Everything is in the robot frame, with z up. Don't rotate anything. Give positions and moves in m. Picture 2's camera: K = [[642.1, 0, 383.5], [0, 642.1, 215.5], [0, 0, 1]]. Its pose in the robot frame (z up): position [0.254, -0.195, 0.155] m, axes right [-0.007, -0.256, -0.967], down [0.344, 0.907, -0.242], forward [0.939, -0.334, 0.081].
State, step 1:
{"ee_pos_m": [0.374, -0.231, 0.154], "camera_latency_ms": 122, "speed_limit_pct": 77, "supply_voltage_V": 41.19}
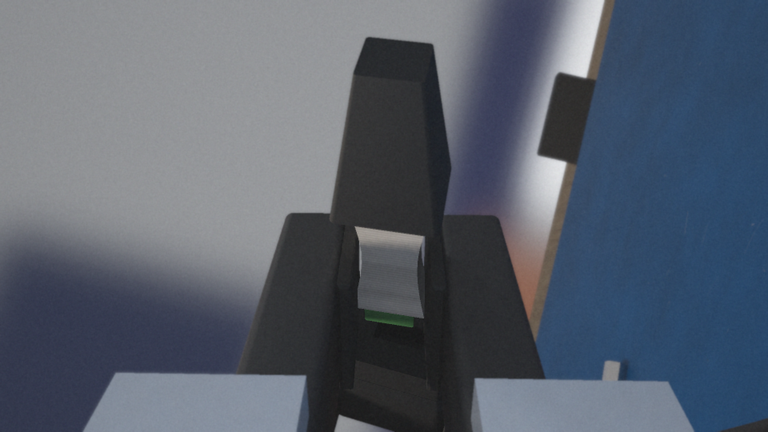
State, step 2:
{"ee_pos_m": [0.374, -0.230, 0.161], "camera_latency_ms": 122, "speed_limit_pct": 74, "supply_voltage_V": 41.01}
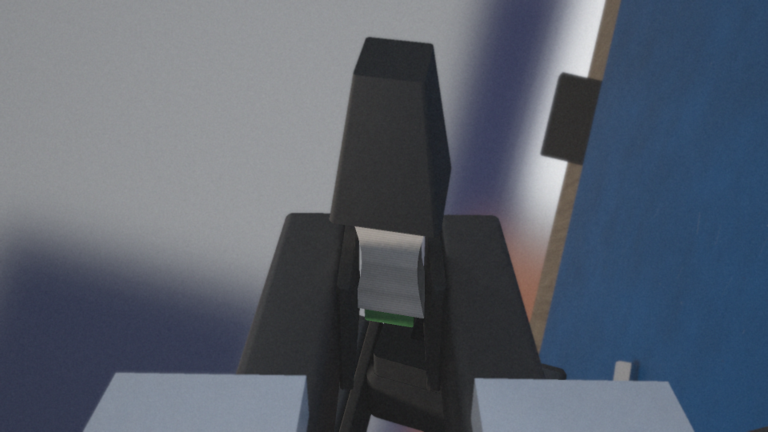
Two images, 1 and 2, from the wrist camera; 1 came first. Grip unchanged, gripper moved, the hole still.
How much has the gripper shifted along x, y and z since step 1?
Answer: [0.000, 0.001, 0.007]

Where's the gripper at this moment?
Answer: [0.374, -0.230, 0.161]
